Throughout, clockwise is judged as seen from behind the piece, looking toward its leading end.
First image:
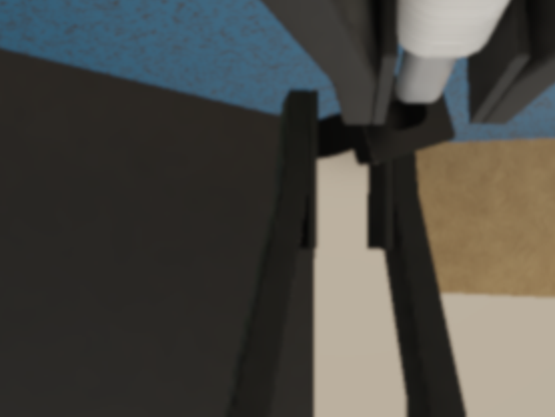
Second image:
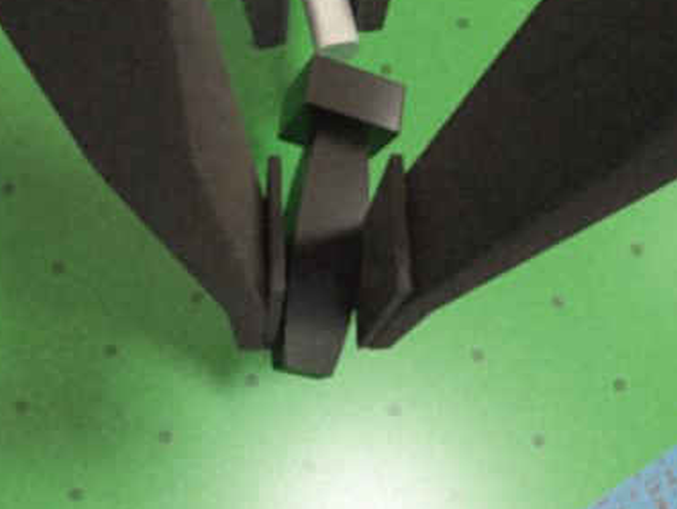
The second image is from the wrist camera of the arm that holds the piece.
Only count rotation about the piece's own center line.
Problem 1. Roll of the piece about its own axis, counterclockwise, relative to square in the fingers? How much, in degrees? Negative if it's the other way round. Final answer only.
-18.0
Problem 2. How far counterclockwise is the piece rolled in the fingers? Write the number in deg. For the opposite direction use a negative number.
-18.0
